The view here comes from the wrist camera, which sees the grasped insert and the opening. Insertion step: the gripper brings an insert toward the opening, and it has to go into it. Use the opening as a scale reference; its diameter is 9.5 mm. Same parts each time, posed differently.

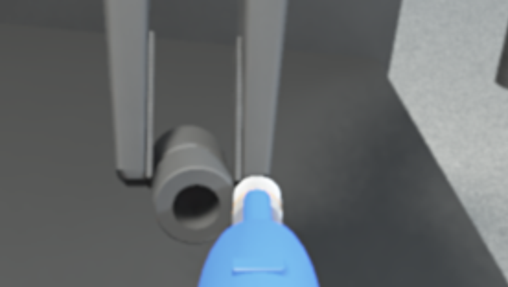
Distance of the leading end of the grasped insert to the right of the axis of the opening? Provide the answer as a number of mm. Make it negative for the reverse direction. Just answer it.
12

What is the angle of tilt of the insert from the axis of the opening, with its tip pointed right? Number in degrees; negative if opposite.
7.6

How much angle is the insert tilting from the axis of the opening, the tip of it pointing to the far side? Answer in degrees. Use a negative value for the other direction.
3.3

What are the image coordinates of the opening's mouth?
(196, 206)

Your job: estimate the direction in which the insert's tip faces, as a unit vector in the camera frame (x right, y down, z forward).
[-0.01, -0.52, 0.86]

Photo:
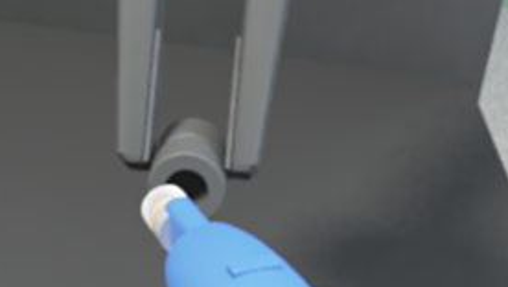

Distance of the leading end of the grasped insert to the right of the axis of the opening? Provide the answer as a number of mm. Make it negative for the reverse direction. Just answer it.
-4

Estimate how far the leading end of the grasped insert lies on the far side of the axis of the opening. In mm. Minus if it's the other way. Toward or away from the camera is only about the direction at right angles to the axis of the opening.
-3

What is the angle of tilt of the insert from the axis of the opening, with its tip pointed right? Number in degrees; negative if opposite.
-20.1

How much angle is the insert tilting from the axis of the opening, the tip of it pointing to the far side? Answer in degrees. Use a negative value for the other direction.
5.7

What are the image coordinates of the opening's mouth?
(186, 190)

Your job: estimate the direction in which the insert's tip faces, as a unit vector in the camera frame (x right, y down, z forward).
[-0.36, -0.47, 0.80]
